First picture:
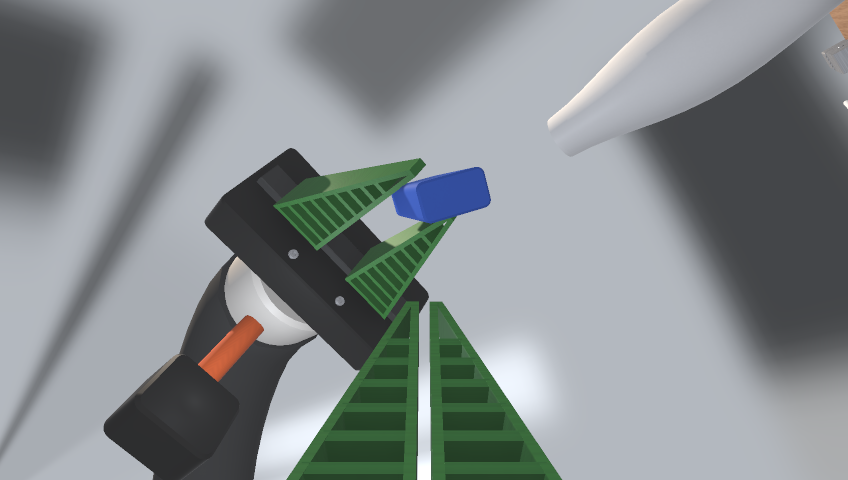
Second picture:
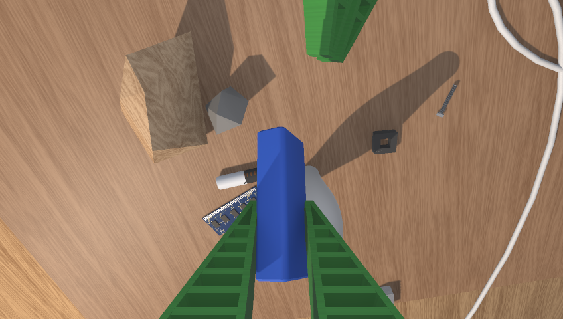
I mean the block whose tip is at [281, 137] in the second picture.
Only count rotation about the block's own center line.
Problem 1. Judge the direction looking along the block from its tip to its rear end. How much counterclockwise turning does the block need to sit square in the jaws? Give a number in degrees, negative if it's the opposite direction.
26

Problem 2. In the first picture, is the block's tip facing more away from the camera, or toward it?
Toward

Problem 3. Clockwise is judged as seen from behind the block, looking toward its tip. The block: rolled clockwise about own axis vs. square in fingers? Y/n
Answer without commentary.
No

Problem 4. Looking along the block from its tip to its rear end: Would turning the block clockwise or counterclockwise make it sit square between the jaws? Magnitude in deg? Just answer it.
Counterclockwise, 26°
